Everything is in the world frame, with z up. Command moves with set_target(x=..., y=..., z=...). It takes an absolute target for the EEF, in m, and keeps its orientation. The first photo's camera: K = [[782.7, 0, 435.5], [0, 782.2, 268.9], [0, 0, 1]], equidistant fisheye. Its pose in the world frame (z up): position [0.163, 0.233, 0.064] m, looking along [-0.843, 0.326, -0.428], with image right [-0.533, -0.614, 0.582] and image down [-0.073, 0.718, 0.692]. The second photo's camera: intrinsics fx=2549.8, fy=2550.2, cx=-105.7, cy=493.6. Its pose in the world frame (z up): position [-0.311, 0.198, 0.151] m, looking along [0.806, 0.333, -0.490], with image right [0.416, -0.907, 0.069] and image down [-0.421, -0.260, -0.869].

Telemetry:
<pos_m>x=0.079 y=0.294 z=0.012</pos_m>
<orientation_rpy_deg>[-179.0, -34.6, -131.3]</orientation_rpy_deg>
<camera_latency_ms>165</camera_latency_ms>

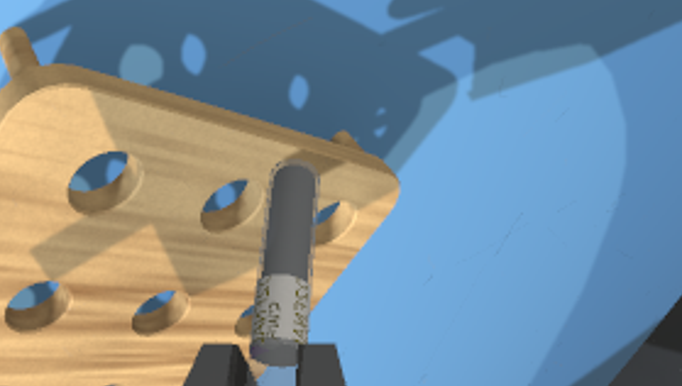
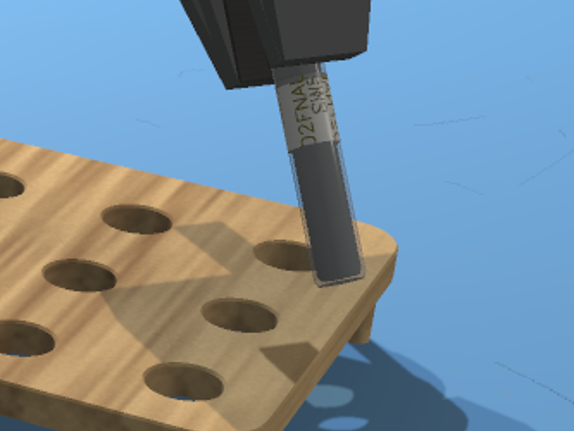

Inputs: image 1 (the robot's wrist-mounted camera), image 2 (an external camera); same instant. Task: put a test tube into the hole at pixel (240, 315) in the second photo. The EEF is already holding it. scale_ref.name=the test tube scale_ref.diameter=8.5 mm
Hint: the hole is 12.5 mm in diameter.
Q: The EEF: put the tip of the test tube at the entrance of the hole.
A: set_target(x=0.077, y=0.309, z=0.003)

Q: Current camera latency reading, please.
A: 165 ms
